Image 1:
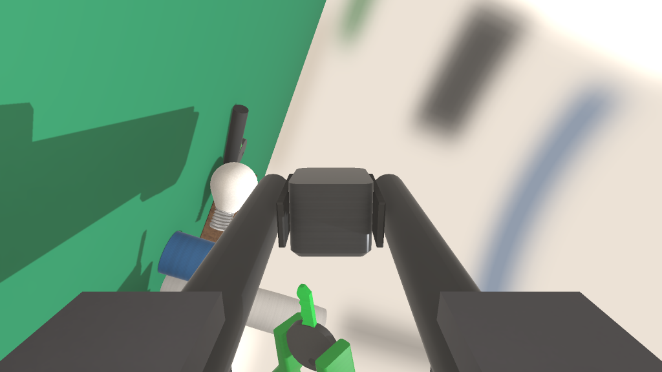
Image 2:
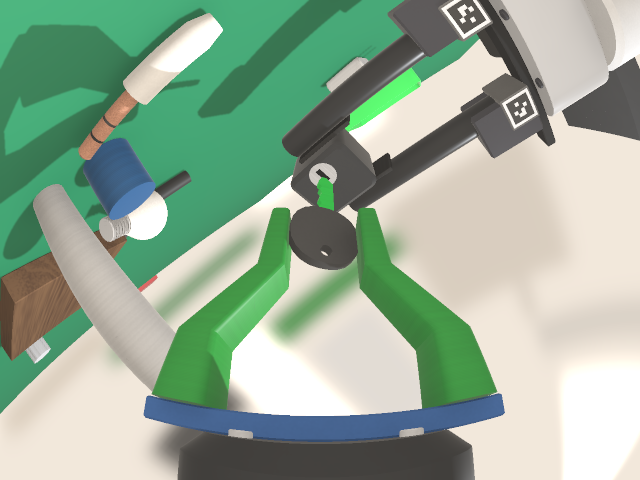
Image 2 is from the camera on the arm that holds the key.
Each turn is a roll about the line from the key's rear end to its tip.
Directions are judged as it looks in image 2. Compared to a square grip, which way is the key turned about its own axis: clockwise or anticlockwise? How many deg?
19.2 degrees clockwise
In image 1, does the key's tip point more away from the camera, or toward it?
toward
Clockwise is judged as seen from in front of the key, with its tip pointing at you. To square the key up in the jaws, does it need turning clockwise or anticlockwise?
clockwise
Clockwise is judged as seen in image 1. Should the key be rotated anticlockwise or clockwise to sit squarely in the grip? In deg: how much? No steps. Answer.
19.2 degrees clockwise
